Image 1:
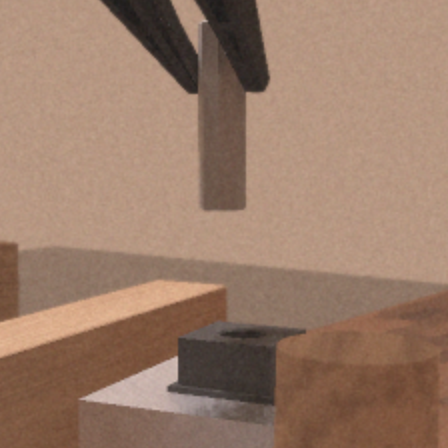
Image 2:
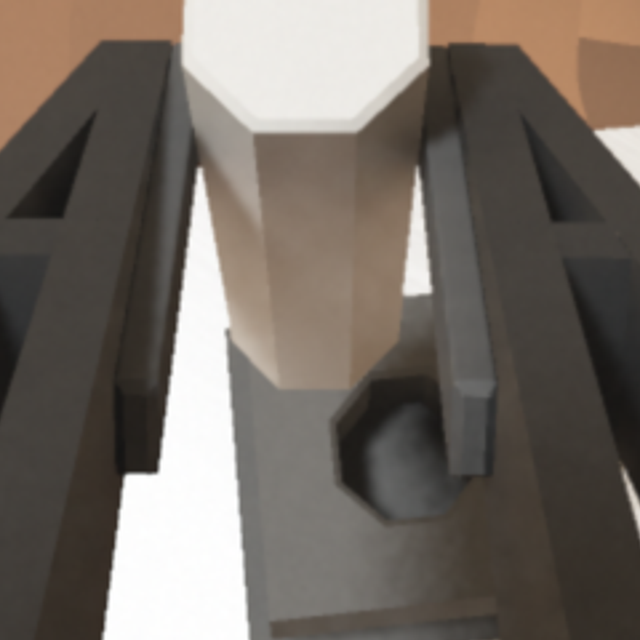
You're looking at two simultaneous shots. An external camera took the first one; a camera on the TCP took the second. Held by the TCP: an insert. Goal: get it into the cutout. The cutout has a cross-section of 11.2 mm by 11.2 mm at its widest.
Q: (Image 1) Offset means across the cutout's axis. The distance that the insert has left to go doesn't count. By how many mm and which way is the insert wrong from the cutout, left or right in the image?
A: 5.4 mm left
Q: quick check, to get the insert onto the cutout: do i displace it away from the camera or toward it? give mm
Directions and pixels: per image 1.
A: toward the camera, 6.1 mm
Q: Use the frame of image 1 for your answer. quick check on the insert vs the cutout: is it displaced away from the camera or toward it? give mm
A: away from the camera, 6.1 mm
